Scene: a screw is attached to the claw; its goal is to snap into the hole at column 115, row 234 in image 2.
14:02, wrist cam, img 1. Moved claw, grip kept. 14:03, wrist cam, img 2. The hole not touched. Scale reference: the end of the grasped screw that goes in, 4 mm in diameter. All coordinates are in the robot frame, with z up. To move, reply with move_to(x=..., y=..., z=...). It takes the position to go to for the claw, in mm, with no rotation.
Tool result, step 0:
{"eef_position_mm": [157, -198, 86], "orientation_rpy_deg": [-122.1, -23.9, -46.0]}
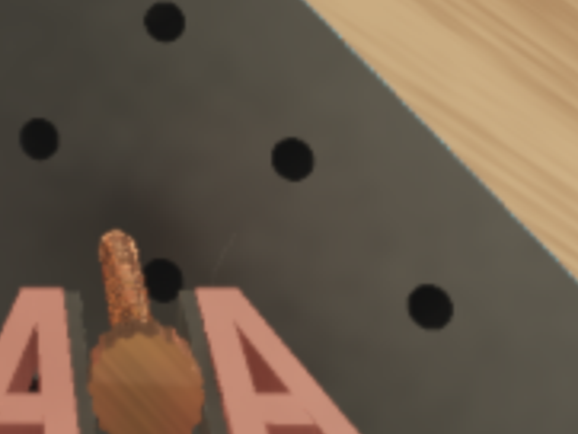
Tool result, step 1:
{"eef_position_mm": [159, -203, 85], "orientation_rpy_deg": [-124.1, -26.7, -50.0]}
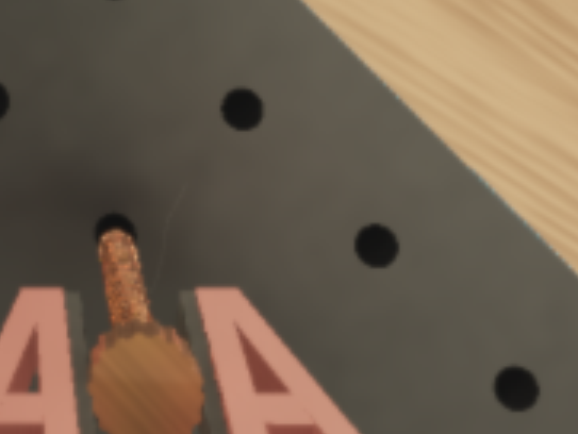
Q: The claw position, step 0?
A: [157, -198, 86]
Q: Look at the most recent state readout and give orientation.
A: [-124.1, -26.7, -50.0]
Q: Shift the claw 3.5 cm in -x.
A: move_to(x=124, y=-203, z=85)
